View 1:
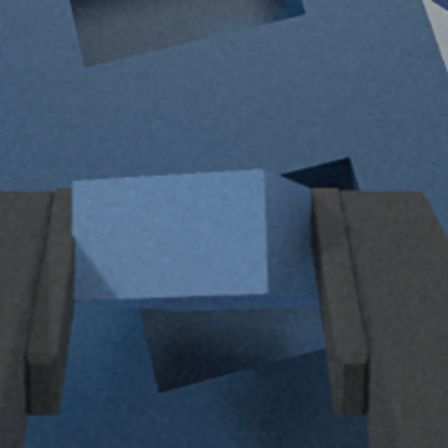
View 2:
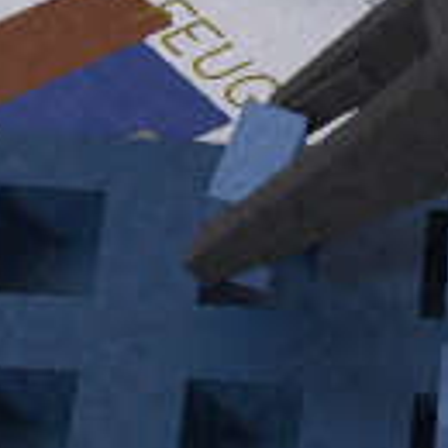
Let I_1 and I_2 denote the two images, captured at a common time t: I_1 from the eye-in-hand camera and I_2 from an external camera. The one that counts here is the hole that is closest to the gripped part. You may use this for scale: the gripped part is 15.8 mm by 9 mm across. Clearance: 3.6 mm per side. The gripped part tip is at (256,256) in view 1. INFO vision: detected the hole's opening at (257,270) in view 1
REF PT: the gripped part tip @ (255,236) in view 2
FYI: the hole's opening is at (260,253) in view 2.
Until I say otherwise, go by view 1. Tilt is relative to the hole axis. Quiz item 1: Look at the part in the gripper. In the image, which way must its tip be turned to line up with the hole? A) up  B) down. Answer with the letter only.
B

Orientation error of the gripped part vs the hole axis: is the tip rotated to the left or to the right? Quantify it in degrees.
20° right

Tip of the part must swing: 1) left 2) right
1

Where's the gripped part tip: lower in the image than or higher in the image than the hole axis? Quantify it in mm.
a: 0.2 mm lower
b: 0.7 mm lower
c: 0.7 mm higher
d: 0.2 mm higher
c

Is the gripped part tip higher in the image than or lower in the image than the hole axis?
Higher

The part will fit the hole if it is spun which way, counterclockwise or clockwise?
counterclockwise

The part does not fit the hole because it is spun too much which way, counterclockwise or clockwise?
clockwise
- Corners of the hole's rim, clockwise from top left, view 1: (118,215), (349,156), (402,326), (158,393)
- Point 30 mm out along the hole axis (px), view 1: (278,194)
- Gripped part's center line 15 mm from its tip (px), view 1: (204,244)
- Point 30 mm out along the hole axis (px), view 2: (263,91)
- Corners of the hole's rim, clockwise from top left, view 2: (210,196), (322,203), (311,311), (196,304)
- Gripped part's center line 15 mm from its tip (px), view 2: (256,186)
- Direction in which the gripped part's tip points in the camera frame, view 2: [0.07, 0.44, 0.89]
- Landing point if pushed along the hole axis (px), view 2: (255,253)
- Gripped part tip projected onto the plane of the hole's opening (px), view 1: (255,263)
